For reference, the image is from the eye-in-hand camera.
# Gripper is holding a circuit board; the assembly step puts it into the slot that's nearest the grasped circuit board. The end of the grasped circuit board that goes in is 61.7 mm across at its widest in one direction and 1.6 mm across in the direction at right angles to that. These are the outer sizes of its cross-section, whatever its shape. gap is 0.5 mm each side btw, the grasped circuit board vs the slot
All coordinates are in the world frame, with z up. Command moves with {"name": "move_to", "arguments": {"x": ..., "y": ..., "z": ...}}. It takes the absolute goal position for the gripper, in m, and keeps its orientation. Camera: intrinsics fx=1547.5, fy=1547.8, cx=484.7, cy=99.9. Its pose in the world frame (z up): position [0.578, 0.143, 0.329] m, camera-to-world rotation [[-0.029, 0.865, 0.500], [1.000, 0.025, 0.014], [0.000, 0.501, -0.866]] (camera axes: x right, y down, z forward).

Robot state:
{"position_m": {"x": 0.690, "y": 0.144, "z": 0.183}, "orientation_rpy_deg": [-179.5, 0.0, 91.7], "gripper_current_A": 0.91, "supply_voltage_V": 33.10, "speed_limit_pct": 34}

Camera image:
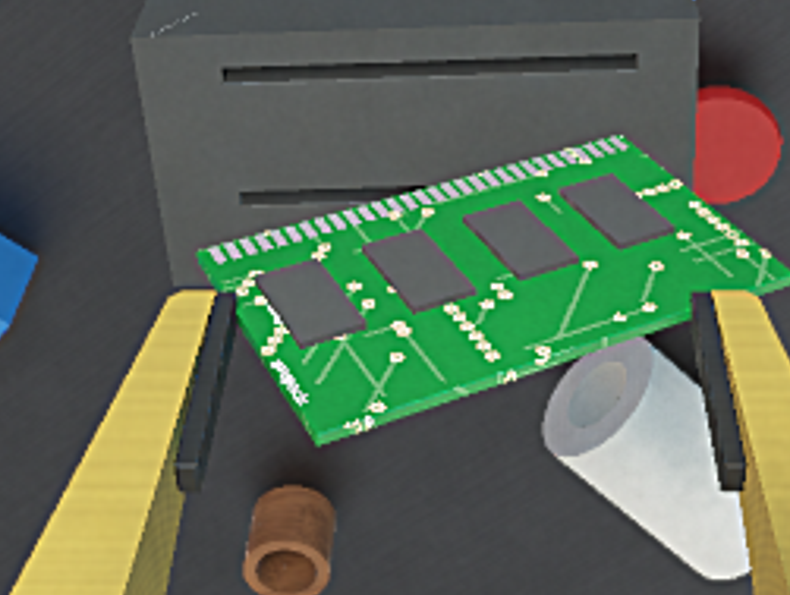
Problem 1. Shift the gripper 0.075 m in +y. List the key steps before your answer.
Now at {"x": 0.690, "y": 0.144, "z": 0.183}
Move by {"x": 0.000, "y": 0.075, "z": 0.000}
x: 0.690 + 0.000 = 0.690
y: 0.144 + 0.075 = 0.219
z: 0.183 + 0.000 = 0.183
Answer: {"name": "move_to", "arguments": {"x": 0.690, "y": 0.219, "z": 0.183}}
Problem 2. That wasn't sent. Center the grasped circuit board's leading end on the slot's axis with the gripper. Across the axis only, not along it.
{"name": "move_to", "arguments": {"x": 0.690, "y": 0.144, "z": 0.183}}
